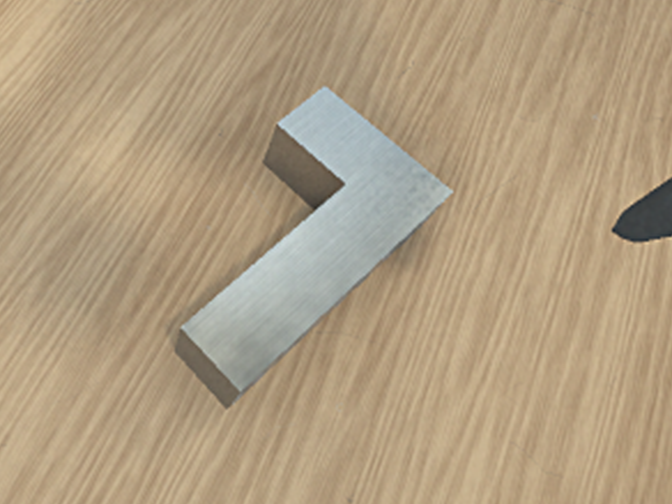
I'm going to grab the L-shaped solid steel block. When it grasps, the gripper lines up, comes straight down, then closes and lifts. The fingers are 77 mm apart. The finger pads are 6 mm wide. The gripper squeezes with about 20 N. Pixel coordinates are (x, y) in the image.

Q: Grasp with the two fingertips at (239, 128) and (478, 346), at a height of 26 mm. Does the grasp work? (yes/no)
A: no
